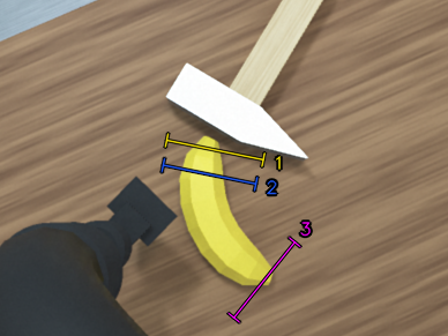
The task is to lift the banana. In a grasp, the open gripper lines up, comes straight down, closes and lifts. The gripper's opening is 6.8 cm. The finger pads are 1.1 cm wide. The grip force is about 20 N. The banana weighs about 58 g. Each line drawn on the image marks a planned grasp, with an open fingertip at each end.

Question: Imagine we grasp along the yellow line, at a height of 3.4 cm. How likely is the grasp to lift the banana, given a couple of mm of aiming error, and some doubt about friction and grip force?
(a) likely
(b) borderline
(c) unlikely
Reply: c
